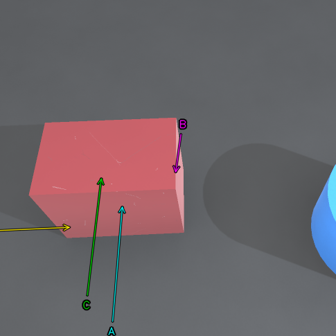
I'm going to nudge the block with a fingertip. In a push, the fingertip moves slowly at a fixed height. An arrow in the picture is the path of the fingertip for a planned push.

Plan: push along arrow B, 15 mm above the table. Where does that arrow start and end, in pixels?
From (180, 134) to (175, 171)

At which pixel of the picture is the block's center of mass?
(118, 181)

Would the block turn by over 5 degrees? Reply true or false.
true
